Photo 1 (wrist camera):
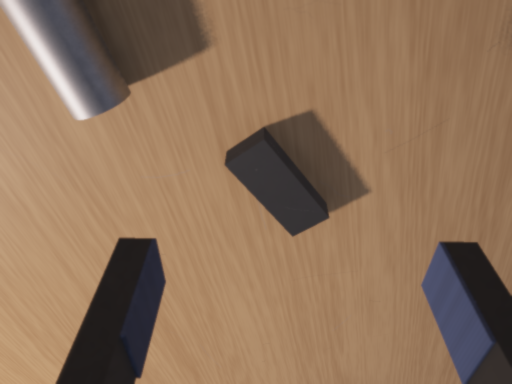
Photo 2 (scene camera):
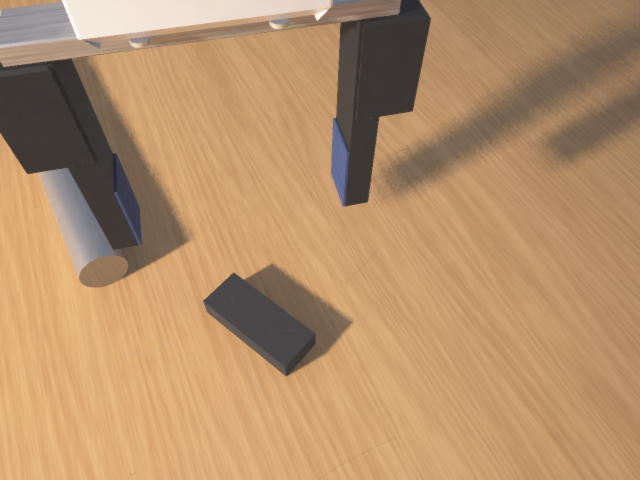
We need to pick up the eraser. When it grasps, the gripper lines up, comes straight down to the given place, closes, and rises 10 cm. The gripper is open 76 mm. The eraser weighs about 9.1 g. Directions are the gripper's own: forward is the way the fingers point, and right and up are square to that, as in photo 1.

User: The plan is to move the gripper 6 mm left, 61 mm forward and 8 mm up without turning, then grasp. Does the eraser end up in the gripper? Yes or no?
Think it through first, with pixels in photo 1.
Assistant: Open fingertips: (177, 132) and (366, 134)
Their height above the table: 6 mm
Way in: clear.
The fingers overlap it by 5 mm from their tips.
They meet a corner or a slope.
That's too steep for friction to hold.
Answer: No
